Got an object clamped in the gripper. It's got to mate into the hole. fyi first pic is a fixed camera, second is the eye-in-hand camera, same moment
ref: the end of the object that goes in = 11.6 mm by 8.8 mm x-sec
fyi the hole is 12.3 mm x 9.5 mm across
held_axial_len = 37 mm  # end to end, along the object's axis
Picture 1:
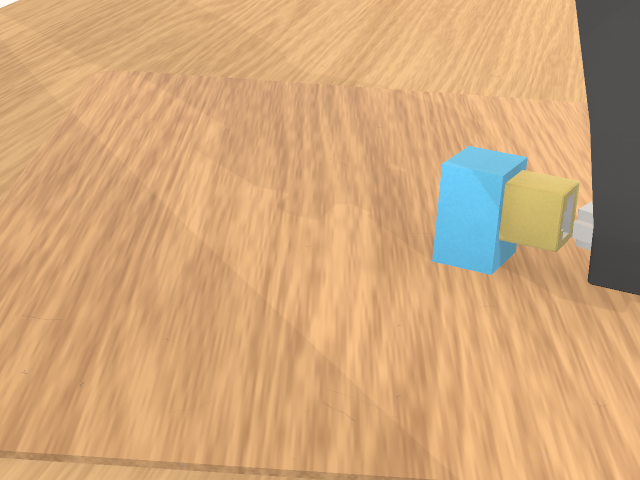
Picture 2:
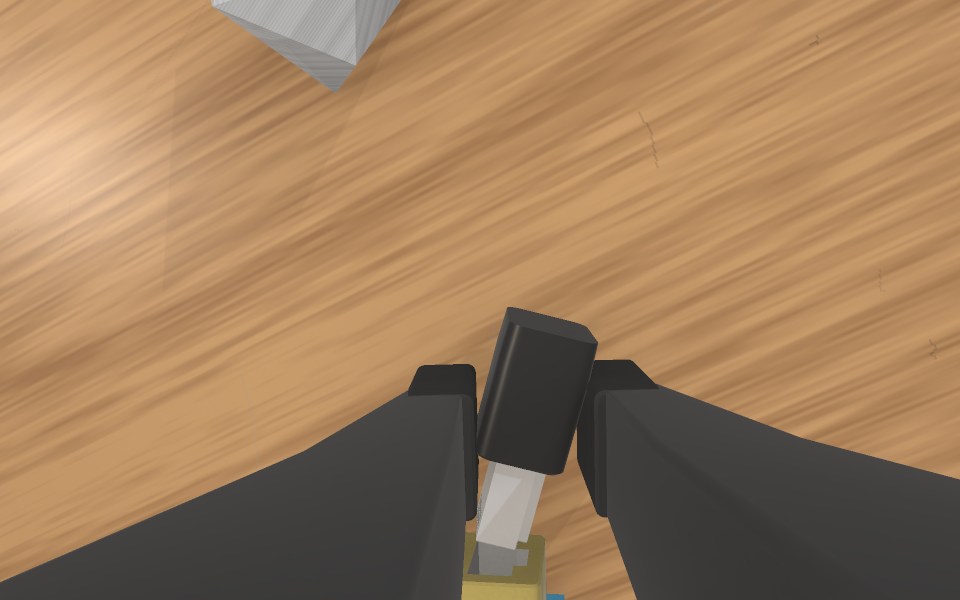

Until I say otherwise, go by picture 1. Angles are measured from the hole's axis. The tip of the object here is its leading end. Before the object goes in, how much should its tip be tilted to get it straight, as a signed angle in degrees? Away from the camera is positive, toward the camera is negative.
-15°
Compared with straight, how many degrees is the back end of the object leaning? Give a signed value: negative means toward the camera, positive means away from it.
-15°
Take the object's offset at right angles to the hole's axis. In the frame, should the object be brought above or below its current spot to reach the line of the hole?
Above
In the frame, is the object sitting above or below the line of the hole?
Below
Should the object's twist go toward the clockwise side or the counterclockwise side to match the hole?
clockwise
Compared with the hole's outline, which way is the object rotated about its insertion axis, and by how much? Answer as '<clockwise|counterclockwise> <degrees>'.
counterclockwise 8
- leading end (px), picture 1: (582, 223)
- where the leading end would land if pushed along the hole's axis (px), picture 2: (495, 553)
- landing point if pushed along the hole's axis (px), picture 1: (567, 220)
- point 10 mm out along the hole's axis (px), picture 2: (492, 500)
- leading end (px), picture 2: (494, 529)
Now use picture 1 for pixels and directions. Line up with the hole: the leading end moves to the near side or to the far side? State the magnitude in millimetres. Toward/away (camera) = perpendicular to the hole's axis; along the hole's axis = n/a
0.2 mm to the near side
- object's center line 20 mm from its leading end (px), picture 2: (524, 420)
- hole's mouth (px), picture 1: (568, 216)
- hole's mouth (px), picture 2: (493, 556)
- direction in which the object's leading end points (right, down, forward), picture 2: [-0.24, 0.96, 0.15]
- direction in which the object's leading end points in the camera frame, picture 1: [-0.75, -0.28, 0.60]
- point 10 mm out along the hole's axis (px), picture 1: (602, 223)
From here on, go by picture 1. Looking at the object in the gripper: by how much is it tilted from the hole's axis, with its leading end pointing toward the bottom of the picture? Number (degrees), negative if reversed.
-5
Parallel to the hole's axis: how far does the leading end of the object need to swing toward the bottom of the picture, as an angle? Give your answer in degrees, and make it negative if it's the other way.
5
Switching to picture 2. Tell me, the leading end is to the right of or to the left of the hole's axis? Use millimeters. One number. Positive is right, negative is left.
0.3
